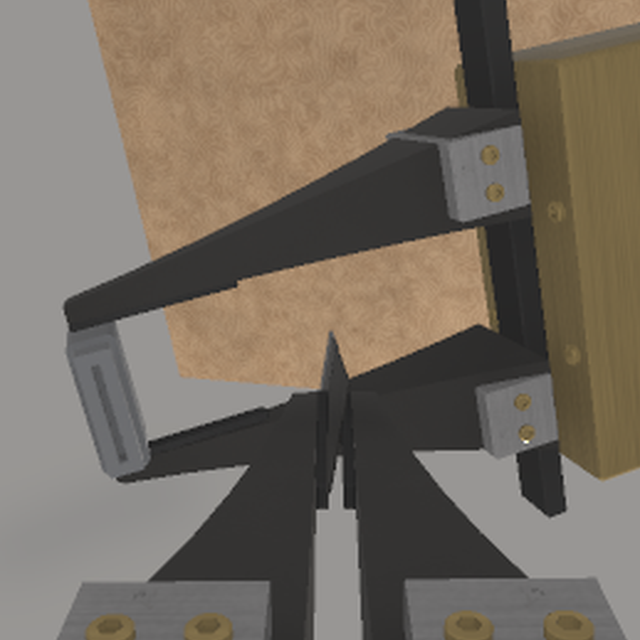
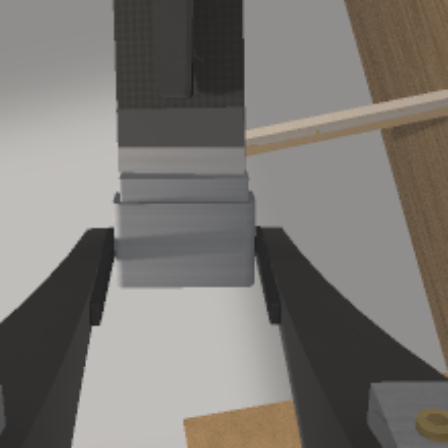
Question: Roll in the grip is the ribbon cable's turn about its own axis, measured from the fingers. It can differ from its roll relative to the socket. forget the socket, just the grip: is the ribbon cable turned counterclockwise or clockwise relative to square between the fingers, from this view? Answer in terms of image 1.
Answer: clockwise
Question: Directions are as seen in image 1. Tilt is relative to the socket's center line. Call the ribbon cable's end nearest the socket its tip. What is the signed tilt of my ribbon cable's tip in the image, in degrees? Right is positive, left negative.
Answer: 9°
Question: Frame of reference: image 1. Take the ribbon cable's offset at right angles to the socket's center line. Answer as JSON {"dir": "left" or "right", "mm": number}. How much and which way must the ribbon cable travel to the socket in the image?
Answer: {"dir": "left", "mm": 41.9}
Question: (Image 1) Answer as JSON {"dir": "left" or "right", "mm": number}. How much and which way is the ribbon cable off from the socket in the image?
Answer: {"dir": "right", "mm": 41.9}
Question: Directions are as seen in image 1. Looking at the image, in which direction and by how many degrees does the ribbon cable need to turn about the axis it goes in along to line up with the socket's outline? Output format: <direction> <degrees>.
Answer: counterclockwise 20
